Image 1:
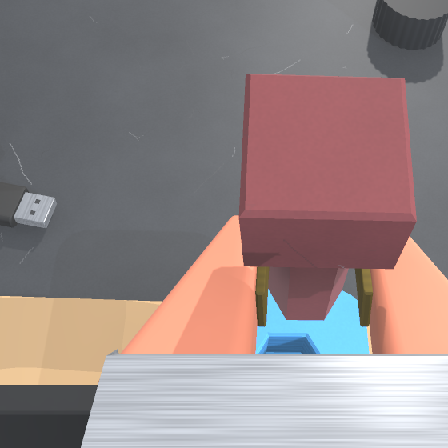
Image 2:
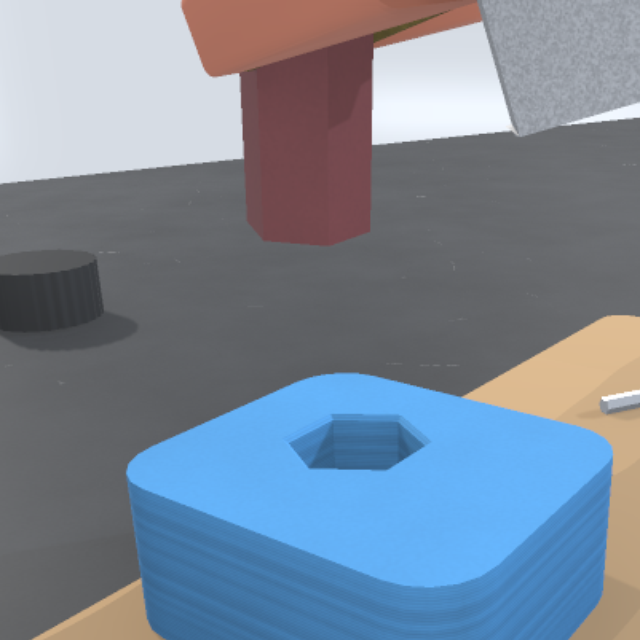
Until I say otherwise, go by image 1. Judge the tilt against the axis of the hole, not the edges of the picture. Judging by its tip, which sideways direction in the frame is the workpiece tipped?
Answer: Right
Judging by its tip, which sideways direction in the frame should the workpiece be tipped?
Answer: Left
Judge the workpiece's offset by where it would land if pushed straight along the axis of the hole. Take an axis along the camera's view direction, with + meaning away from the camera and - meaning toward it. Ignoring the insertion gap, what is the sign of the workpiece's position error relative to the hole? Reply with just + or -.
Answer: +
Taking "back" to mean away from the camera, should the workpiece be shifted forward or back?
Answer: forward
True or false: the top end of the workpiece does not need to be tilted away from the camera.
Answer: False
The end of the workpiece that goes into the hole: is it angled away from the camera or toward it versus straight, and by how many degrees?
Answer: Away from the camera, 7°
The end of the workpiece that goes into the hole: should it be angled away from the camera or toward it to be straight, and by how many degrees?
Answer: Toward the camera, 7°
